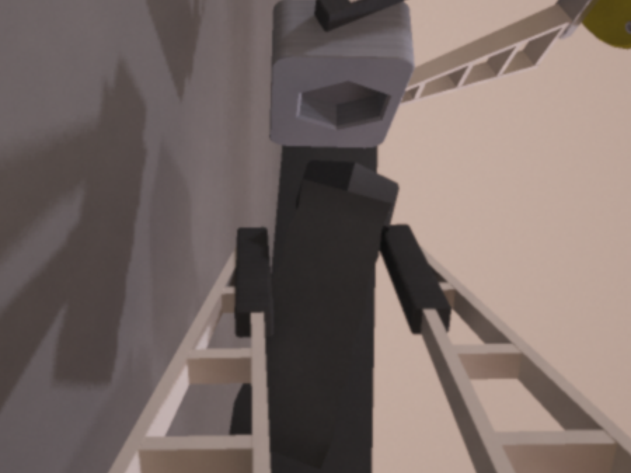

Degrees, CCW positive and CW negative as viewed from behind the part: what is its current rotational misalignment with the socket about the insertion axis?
4°
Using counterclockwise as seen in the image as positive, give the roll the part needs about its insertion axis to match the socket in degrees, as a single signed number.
-4
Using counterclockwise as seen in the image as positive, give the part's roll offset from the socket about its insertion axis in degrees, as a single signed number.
4
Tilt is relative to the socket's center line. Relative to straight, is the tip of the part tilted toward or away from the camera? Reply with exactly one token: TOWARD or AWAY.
TOWARD
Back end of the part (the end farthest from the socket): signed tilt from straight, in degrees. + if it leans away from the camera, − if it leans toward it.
2°
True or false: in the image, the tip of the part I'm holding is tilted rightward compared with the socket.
True
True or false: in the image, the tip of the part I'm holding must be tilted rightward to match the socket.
False
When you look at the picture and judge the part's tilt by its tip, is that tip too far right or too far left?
The tip is too far right.
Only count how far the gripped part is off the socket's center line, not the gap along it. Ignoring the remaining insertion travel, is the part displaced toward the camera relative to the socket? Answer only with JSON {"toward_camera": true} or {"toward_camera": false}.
{"toward_camera": true}
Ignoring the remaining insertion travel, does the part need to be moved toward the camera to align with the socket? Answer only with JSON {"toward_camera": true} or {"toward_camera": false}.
{"toward_camera": false}
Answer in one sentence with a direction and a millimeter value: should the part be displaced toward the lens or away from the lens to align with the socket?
It should be displaced 14.4 mm away from the lens.
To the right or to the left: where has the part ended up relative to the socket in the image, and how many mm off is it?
To the right, 2.3 mm
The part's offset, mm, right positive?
2.3 mm
